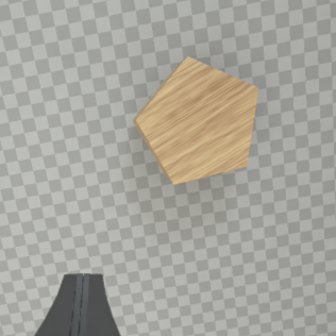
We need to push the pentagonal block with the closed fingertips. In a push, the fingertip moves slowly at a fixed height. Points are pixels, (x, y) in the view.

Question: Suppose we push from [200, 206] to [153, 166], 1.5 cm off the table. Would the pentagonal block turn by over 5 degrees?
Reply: Yes.
